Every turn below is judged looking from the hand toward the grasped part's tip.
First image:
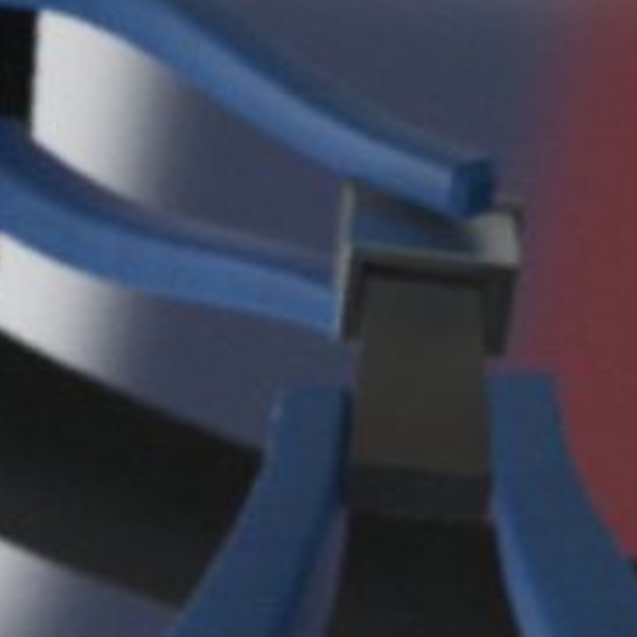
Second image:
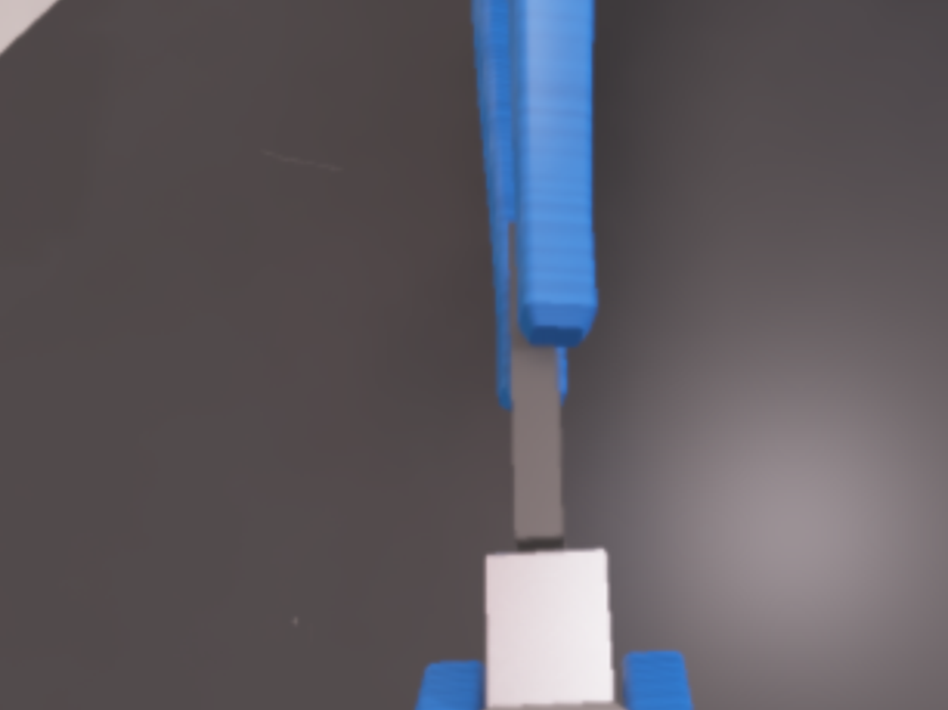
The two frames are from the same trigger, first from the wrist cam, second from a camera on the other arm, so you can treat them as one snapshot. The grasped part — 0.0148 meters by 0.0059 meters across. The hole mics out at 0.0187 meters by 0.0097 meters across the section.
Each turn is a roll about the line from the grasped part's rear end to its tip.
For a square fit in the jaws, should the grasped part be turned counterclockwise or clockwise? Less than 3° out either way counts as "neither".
counterclockwise
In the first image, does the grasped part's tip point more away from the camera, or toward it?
away
